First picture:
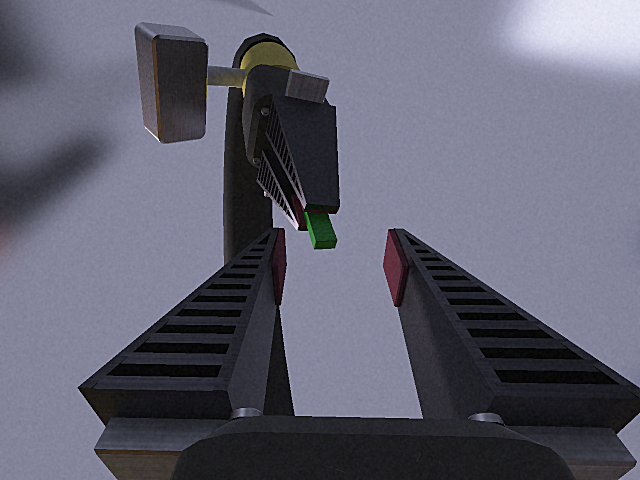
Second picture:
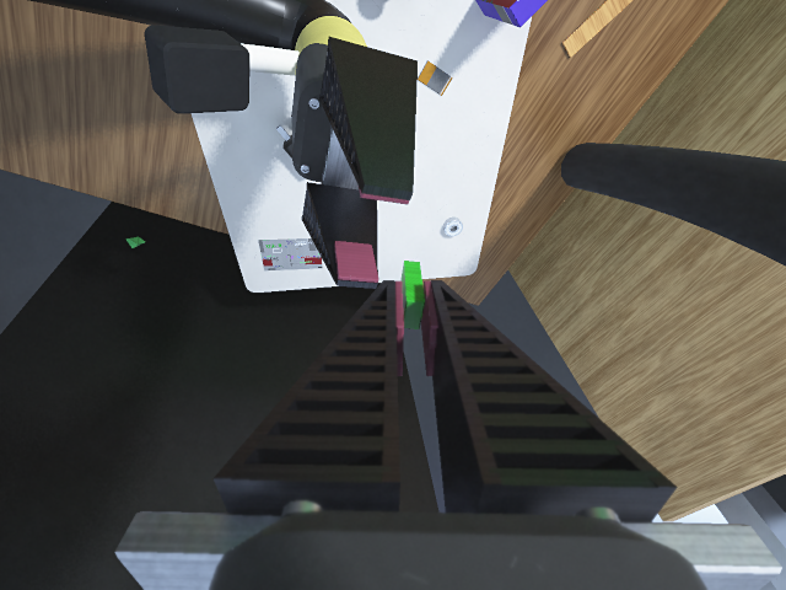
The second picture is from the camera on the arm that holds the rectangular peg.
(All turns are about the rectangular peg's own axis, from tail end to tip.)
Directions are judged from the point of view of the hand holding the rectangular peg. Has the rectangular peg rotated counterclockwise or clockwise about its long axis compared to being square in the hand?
clockwise
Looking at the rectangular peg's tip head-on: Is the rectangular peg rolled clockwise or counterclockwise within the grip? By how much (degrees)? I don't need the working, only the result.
counterclockwise, 7°
